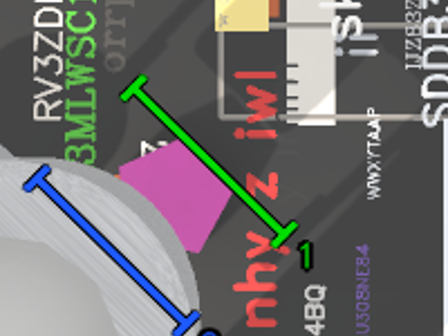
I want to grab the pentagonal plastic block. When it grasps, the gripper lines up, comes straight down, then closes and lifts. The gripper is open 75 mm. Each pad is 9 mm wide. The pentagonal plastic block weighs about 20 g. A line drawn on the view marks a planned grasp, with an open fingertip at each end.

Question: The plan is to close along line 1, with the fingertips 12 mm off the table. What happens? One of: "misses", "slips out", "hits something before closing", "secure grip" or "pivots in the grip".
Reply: secure grip
